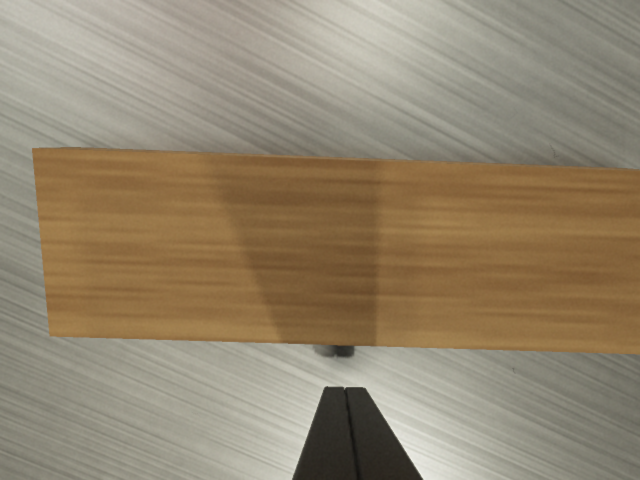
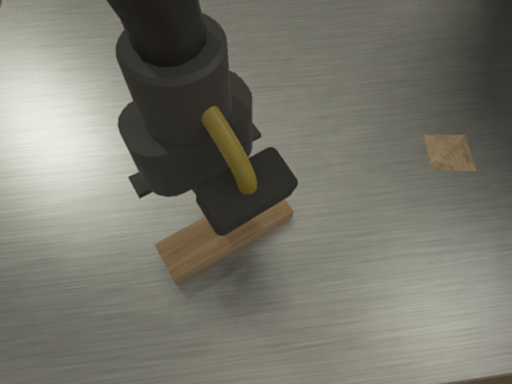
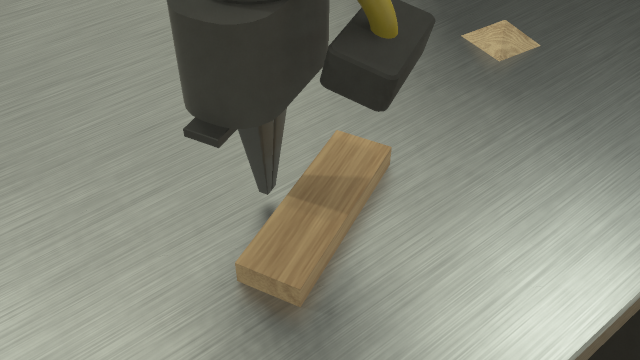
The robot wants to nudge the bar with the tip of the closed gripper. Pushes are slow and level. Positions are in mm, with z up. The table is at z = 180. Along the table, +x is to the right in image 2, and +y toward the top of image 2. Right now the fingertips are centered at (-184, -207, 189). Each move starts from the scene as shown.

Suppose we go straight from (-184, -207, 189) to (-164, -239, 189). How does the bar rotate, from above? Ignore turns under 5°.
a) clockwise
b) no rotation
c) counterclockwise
b

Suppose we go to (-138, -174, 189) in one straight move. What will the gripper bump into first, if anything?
Nothing

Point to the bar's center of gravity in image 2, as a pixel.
(225, 230)

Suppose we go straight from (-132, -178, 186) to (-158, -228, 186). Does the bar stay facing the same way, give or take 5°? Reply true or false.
false

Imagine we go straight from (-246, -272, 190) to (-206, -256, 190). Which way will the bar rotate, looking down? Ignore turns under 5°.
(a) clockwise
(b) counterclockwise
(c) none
c

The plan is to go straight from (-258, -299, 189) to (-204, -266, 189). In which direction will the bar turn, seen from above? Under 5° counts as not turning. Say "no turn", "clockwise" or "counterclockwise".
no turn
